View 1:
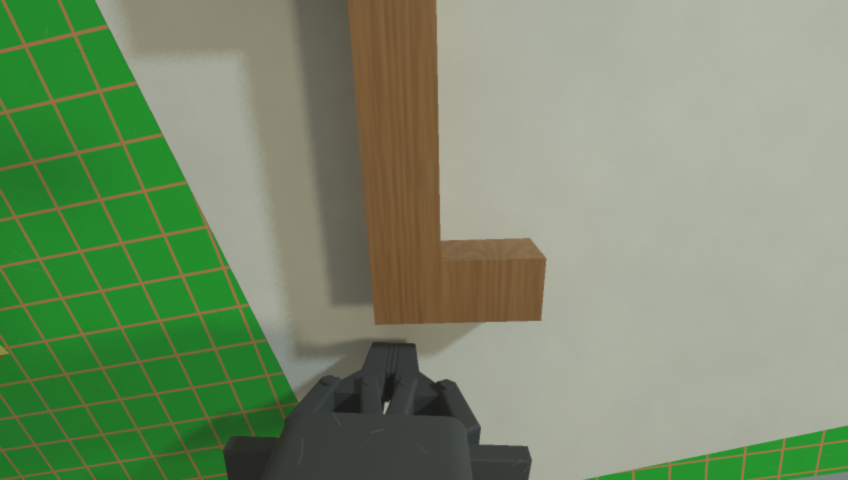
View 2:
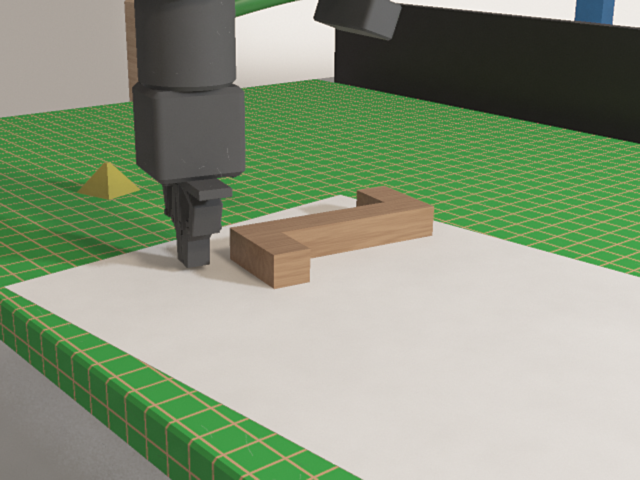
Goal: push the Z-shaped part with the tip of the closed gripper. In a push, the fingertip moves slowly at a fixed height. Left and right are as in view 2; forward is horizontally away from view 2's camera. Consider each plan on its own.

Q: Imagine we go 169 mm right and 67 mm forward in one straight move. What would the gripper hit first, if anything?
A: The Z-shaped part

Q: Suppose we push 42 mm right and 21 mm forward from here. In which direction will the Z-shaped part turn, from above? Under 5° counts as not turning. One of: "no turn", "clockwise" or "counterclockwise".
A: no turn

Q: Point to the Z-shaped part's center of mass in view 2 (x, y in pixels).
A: (335, 231)

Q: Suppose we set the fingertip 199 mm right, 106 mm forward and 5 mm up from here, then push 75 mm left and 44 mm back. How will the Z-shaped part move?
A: It slides along with almost no turn.

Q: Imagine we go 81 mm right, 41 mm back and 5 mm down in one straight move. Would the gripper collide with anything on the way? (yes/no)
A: yes

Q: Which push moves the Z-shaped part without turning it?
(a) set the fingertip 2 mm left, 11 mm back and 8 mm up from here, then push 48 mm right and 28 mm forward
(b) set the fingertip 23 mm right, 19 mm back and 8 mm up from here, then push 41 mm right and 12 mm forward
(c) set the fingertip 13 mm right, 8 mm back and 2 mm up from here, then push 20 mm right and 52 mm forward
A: (a)

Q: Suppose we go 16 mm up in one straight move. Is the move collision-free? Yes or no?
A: Yes

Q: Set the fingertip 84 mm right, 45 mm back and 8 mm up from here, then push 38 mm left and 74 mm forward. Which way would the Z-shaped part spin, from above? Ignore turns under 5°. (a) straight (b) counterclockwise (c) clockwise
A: c

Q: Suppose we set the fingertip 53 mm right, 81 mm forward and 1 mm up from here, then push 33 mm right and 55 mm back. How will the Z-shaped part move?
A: It slides, and turns counterclockwise by about 25° (seen from above).

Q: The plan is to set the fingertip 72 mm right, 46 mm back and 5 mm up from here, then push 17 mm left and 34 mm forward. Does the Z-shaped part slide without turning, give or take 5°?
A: No.

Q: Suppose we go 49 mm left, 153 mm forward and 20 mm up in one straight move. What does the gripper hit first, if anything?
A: Nothing

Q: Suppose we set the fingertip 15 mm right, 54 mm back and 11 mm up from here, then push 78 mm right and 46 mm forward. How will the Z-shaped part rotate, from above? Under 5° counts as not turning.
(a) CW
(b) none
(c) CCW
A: c

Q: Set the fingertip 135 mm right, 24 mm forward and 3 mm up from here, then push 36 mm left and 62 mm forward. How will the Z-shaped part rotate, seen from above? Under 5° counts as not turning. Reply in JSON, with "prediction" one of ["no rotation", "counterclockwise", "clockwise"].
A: {"prediction": "counterclockwise"}

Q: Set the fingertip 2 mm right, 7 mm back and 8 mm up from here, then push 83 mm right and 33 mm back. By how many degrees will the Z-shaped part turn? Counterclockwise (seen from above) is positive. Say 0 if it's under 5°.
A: 22
